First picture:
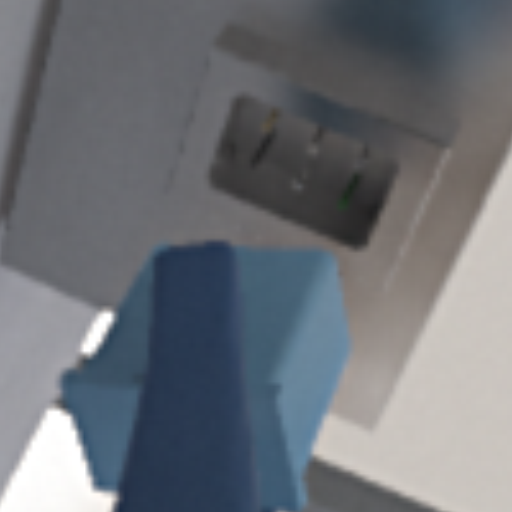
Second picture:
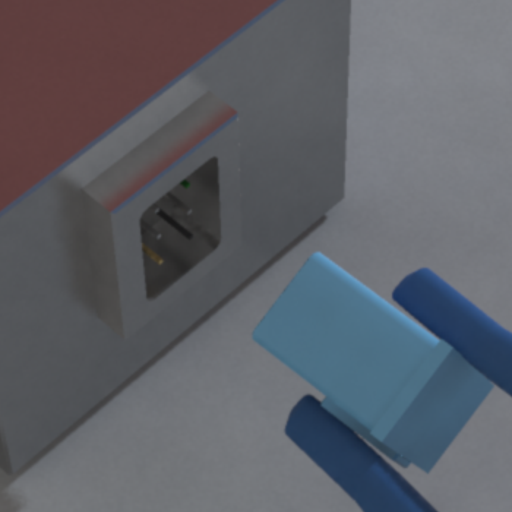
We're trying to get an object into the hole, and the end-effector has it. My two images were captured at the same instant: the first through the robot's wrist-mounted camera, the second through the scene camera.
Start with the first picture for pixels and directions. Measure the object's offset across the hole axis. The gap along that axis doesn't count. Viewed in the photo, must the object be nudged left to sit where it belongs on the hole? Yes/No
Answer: Yes
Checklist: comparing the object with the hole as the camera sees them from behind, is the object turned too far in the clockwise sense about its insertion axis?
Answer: No
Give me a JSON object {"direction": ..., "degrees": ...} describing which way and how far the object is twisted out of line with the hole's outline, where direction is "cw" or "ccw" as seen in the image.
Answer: {"direction": "ccw", "degrees": 27}
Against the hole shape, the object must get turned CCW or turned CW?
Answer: CW
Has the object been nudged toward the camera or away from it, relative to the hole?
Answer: Away from it
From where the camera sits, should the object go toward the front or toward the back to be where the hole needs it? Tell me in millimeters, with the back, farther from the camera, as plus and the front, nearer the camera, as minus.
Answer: -1.2 mm
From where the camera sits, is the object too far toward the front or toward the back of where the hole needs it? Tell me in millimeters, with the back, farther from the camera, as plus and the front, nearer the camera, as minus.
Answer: +1.2 mm
